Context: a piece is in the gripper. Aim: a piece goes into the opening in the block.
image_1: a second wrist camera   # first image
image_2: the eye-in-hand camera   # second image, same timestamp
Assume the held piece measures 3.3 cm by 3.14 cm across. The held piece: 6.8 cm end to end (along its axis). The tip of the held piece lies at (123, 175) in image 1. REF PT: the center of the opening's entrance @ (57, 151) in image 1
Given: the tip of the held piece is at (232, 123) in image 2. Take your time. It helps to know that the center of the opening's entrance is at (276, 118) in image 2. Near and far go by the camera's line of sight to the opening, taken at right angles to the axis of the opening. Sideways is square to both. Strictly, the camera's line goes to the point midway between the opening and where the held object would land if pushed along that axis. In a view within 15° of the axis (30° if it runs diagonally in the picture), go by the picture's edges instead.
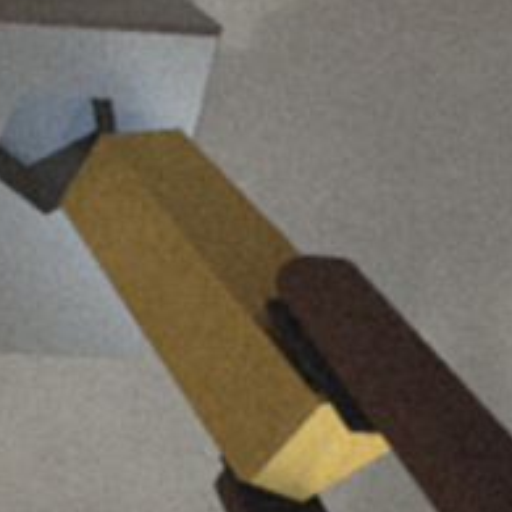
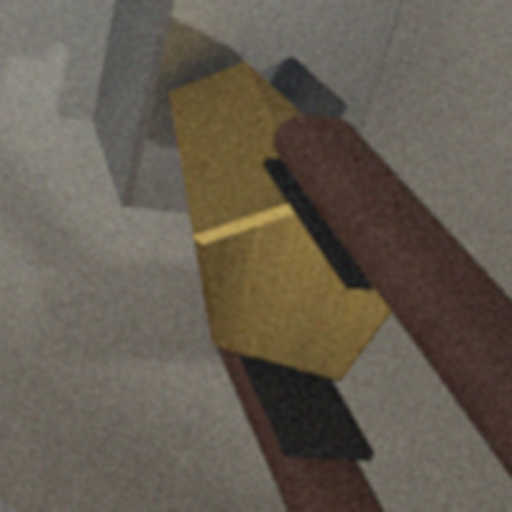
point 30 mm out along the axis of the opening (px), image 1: (90, 223)
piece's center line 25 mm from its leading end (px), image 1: (183, 252)
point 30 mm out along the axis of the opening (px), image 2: (333, 194)
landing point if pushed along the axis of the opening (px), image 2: (222, 107)
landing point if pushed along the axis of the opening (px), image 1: (113, 160)

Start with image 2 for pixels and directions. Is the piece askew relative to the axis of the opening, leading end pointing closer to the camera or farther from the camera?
farther

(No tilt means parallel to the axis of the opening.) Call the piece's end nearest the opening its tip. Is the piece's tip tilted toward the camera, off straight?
No.

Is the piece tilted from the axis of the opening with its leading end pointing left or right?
right

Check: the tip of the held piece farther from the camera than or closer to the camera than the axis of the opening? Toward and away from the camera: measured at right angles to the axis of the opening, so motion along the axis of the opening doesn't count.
closer

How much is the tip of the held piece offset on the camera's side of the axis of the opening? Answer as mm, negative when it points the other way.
10.7

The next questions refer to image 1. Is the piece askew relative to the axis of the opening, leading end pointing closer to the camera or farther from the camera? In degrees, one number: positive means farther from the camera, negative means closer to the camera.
-14.6
